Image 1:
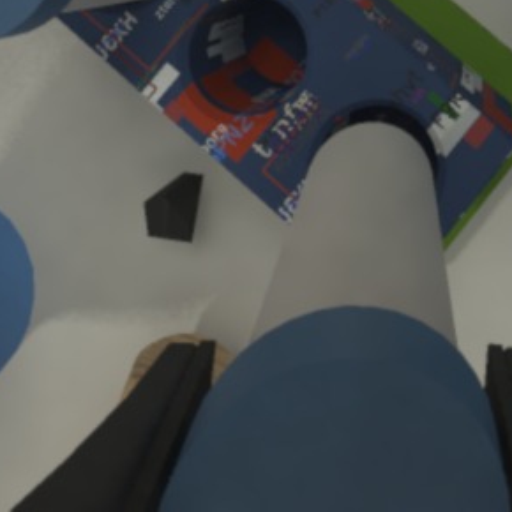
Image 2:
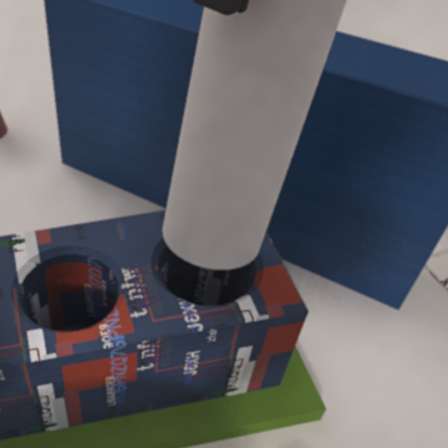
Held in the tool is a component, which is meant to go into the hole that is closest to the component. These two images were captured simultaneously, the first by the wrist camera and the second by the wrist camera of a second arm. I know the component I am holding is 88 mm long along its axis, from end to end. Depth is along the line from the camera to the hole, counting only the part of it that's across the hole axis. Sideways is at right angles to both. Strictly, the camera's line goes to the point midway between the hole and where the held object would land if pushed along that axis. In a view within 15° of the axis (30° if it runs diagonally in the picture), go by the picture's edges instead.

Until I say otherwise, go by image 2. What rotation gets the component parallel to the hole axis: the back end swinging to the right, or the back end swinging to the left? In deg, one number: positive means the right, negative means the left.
-5

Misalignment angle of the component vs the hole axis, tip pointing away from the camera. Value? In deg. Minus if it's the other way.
-6
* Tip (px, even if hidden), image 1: (370, 185)
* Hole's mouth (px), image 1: (376, 170)
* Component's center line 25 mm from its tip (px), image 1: (365, 236)
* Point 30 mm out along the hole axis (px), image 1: (350, 223)
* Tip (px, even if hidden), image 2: (210, 238)
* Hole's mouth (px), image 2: (206, 263)
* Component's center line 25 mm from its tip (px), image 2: (230, 164)
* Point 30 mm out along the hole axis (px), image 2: (218, 185)
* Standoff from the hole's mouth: 10.1 mm
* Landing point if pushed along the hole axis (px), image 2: (206, 262)
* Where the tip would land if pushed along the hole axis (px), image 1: (377, 169)
